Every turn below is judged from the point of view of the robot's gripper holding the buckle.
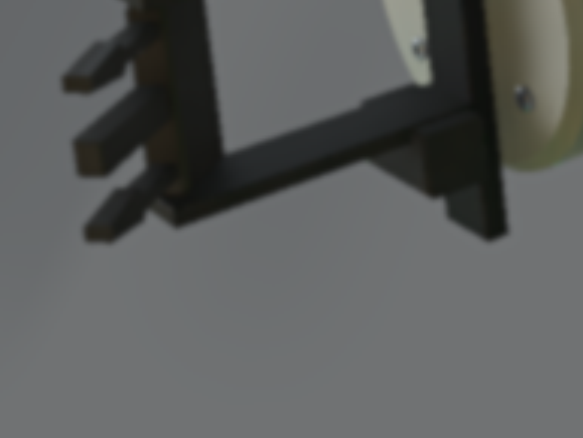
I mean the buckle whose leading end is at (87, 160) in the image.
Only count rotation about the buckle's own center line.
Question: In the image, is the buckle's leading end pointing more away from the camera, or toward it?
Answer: toward
